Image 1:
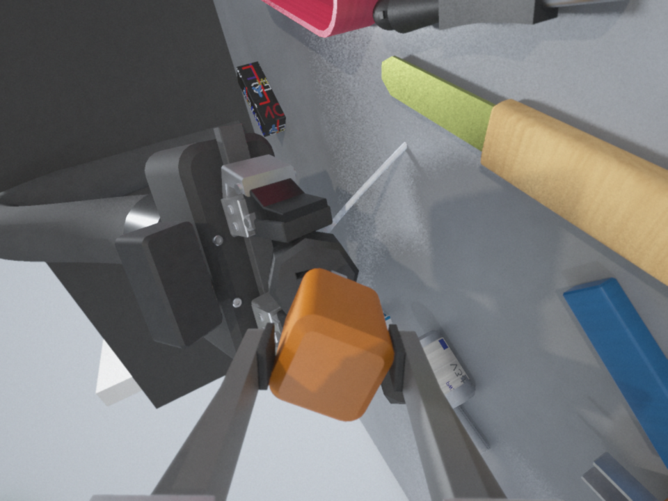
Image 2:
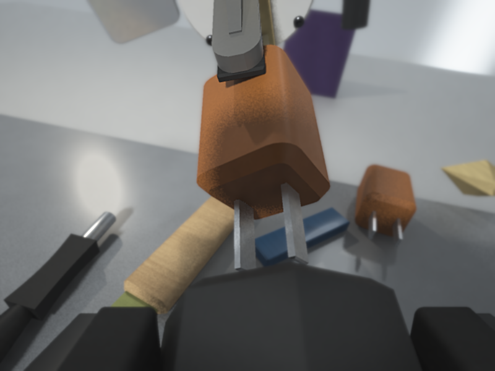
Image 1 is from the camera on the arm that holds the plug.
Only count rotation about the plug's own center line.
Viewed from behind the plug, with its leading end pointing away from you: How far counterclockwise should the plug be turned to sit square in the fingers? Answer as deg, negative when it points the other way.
+22
